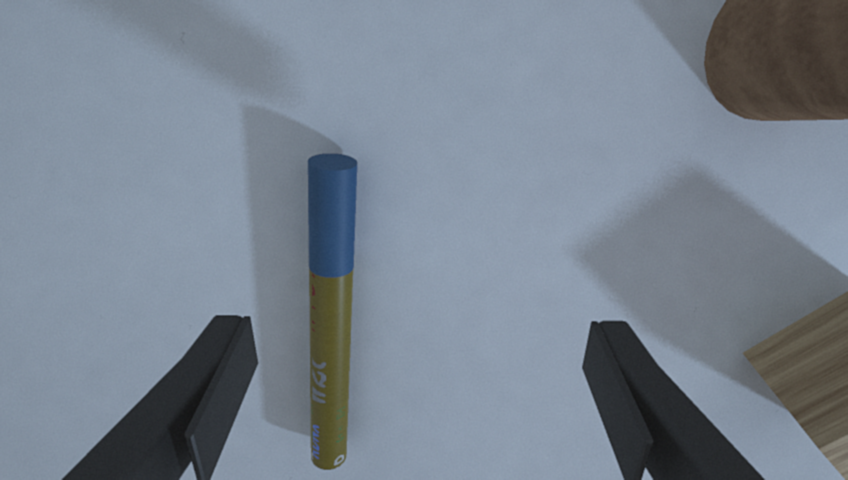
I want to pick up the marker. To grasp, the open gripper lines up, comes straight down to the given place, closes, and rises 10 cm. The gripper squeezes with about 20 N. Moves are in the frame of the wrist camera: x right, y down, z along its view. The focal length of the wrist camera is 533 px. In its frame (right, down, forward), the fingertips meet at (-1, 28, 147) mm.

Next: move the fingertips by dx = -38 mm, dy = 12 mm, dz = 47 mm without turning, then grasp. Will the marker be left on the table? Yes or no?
Yes
